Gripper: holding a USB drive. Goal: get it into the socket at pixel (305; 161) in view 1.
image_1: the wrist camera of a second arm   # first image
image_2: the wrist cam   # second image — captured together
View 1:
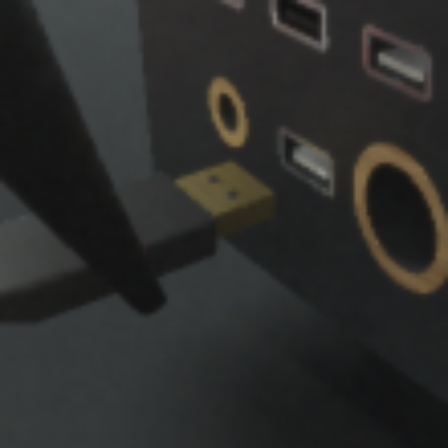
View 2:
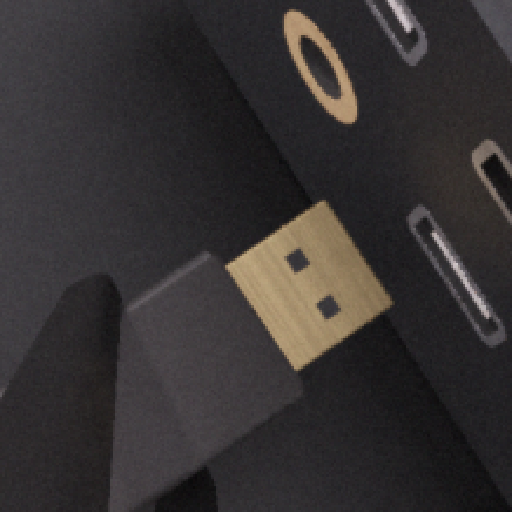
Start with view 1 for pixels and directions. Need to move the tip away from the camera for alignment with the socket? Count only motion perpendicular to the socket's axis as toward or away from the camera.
no

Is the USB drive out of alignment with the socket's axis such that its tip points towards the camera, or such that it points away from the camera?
away

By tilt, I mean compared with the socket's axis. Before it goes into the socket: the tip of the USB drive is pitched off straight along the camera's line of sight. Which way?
Away from the lens

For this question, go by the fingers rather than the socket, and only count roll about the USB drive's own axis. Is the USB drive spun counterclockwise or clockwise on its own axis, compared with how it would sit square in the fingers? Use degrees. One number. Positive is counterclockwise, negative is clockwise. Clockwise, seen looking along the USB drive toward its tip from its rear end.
20.7

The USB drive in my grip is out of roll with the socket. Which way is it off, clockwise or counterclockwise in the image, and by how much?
Clockwise, by 5.6°.
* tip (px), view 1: [253, 188]
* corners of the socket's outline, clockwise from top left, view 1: [282, 132], [328, 160], [330, 191], [284, 162]
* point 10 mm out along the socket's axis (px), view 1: [250, 179]
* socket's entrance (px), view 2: [456, 277]
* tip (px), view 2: [354, 254]
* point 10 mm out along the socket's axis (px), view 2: [369, 332]
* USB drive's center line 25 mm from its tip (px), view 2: [142, 399]
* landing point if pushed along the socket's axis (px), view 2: [399, 225]
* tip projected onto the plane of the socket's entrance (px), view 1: [282, 178]

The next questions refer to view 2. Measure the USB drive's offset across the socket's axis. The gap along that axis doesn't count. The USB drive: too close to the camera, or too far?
Too far

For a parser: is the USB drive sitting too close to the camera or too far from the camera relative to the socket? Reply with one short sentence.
It is too far from the camera.
